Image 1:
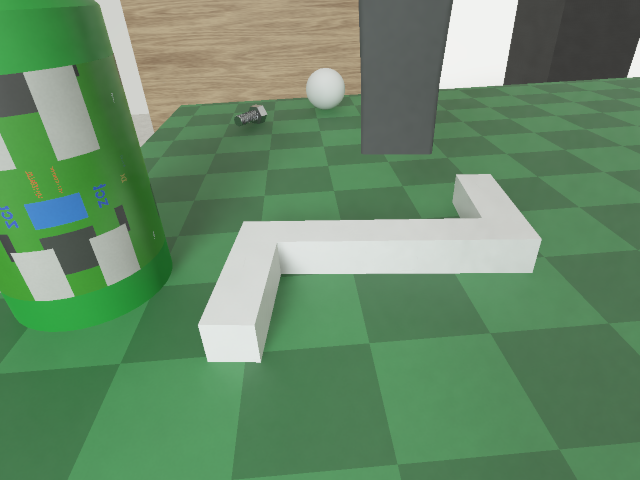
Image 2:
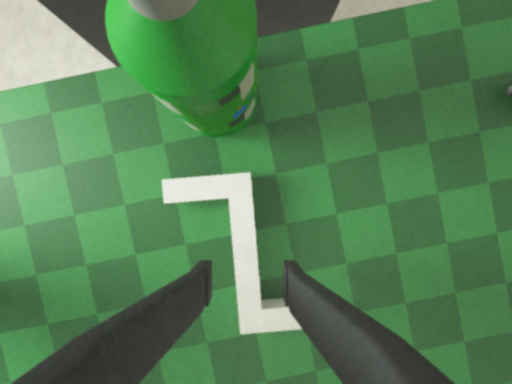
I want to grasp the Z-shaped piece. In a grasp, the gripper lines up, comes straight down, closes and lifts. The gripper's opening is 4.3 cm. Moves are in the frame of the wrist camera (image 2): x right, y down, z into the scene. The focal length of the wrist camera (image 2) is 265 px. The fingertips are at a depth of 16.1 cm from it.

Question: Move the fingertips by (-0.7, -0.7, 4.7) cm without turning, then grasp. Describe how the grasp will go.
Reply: It's held firmly, and lifts cleanly.
